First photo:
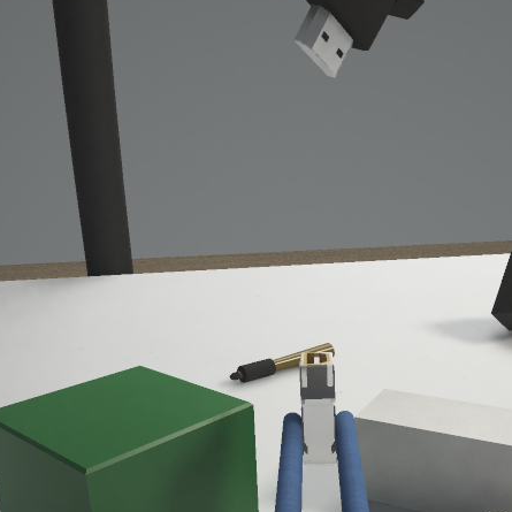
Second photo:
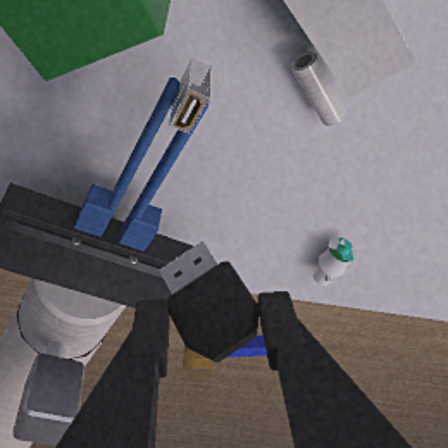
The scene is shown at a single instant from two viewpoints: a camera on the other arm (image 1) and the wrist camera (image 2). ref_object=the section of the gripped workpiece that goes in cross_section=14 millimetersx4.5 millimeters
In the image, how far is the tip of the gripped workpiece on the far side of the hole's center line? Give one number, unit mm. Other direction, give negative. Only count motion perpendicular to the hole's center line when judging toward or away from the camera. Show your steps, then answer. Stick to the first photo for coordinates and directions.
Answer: The first photo: tip at (317, 60), hole at (316, 358)
The second photo: tip at (183, 257), hole at (189, 112)
Let g be the gap along the axis, d the offset away from the first photo's camera, and s the offset to the right in the first photo
s ≈ 2.5 mm
In the first photo it looks 70.2 mm out along the axis: 0.98 g + 0.19 d = 70.2
In the second photo it looks 38.7 mm out along the axis: 0.52 g - 0.8 d + 0.3 s = 38.7
Solving: g = 71.8 mm, d = -0.8 mm
=> -0.8

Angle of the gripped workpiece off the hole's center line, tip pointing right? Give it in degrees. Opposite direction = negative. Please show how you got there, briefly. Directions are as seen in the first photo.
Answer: Tip at (317, 60)
10 mm back along its center line: (338, 20)
If it were straight, that would be at (315, 13)
The difference has a component of 22.4 px right
At about 4.29 px/mm, that's 22.4 / 4.29 = 5.2 mm
Its tail end leans asin(5.2 / 10) = 31° that way, so its tip points left
=> -31

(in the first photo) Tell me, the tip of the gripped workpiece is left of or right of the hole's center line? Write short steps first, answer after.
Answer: Tip at (317, 60), hole at (316, 358)
Gap along the axis ≈ 71.6 mm
Pushed straight in, it lands at (326, 358)
Its miss has a component of 9.5 px right
Scale that way ≈ 3.77 px/mm
Offset = 9.5 / 3.77 = 2.5 mm
=> Right

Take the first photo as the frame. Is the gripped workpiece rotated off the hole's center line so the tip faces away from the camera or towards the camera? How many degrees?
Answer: Towards, 4 deg

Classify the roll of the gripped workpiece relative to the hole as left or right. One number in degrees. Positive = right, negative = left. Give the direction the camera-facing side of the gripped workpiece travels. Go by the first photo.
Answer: -42

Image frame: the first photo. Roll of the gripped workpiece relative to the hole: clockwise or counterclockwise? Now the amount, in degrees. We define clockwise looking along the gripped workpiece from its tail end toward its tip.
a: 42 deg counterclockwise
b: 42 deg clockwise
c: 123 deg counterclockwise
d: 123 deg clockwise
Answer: b

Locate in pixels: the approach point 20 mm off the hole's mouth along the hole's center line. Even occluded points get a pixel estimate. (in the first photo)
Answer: (314, 282)

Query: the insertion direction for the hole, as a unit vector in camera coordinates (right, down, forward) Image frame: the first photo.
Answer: [0.03, 0.97, 0.25]

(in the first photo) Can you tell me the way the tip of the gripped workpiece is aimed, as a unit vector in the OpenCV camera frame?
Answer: [-0.49, 0.85, 0.17]

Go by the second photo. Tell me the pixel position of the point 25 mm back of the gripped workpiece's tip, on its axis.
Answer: (229, 337)

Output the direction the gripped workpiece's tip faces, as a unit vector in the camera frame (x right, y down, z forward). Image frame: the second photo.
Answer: [-0.48, -0.70, 0.54]

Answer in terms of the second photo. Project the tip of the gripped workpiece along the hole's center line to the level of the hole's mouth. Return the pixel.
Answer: (193, 117)
